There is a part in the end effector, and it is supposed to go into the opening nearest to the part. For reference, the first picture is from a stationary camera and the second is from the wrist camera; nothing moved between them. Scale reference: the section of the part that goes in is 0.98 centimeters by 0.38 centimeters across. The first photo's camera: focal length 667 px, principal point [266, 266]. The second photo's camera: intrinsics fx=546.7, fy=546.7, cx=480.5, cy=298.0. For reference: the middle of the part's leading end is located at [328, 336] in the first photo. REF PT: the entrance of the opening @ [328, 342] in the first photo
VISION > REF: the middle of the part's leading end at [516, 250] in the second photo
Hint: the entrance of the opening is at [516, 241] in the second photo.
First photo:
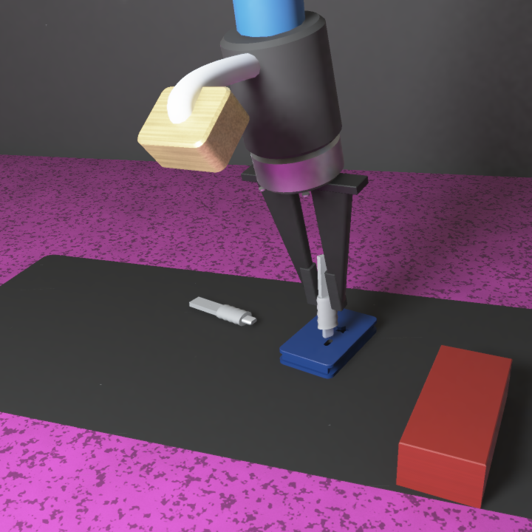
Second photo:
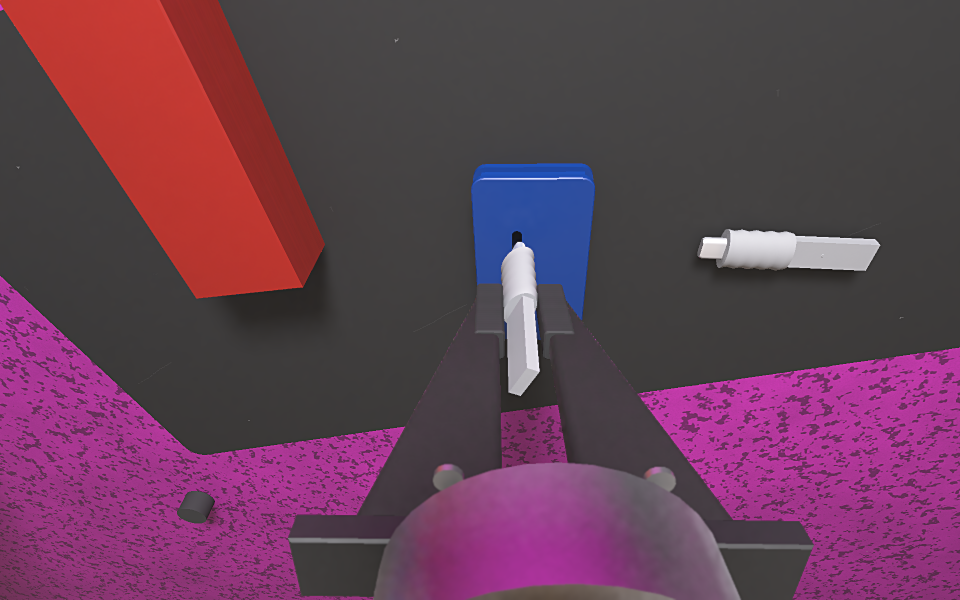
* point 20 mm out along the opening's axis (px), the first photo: [328, 320]
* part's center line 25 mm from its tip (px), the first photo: [327, 306]
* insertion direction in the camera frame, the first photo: [0.03, 0.91, 0.42]
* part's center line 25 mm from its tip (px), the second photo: [518, 291]
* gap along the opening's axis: 6 mm
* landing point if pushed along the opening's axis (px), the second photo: [517, 241]
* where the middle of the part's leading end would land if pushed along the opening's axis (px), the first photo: [328, 342]

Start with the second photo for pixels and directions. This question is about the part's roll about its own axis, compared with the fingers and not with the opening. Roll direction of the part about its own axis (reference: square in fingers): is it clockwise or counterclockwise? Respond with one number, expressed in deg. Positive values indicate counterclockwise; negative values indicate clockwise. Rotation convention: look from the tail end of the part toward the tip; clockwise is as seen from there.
-24

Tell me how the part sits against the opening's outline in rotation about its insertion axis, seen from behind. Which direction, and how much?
Clockwise, 26 degrees

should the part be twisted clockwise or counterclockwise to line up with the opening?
counterclockwise

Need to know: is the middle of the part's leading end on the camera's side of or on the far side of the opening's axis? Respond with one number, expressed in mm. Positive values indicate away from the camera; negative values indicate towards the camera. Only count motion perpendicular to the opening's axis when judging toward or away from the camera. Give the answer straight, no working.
0

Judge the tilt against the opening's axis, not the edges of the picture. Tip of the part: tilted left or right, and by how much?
Left by 3°

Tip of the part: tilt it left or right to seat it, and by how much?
Right by 3°

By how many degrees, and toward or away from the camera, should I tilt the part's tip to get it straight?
2 degrees, away from the camera.

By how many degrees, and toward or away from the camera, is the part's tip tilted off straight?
2 degrees, toward the camera.

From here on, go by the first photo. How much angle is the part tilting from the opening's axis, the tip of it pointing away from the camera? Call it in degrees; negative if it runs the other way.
-3
